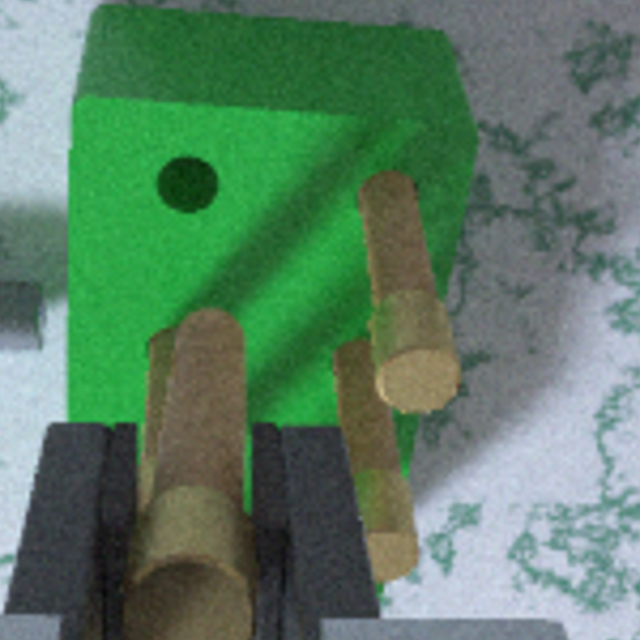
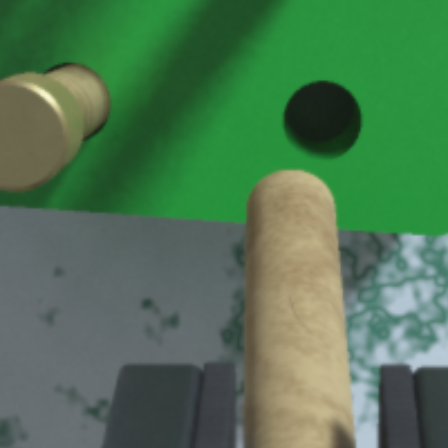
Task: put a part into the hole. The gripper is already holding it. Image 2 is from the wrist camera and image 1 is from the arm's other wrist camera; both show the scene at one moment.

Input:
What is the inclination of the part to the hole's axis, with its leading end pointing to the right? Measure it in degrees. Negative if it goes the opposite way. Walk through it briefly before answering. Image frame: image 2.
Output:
Leading end at [290, 206]
30 mm back along its center line: [295, 345]
If it were straight, that would be at [291, 248]
The difference has a component of 4.4 px to the right
At about 11.12 px/mm, that's 4.4 / 11.12 = 0.4 mm
Its tail end leans asin(0.4 / 30) = 1° that way, so its leading end points to the left
Answer: -1
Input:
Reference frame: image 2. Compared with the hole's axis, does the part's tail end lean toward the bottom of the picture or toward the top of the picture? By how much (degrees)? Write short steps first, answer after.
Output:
Leading end at [290, 206]
30 mm back along its center line: [295, 345]
If it were straight, that would be at [291, 248]
The difference has a component of 98.9 px toward the bottom of the picture
At about 10.98 px/mm, that's 98.9 / 10.98 = 9.0 mm
Its tail end leans asin(9.0 / 30) = 17° that way, so its leading end points toward the top of the picture
Answer: down, 17°
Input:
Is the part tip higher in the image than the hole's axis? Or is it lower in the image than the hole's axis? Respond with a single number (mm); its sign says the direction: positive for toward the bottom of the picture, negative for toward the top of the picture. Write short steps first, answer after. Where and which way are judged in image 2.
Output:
Leading end at [290, 206], hole at [322, 120]
Gap along the axis ≈ 52.8 mm
Pushed straight in, it lands at [289, 157]
Its miss has a component of 36.7 px toward the bottom of the picture
Scale that way ≈ 7.54 px/mm
Offset = 36.7 / 7.54 = 4.9 mm
Answer: 4.9
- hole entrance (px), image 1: [187, 184]
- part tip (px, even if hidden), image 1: [210, 339]
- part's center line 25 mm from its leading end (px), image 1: [205, 400]
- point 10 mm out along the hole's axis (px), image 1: [186, 214]
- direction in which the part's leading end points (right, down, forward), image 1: [0.03, -0.38, 0.93]
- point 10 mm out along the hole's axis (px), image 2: [324, 126]
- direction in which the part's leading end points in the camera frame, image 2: [-0.03, -0.52, 0.85]
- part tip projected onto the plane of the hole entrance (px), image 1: [214, 158]
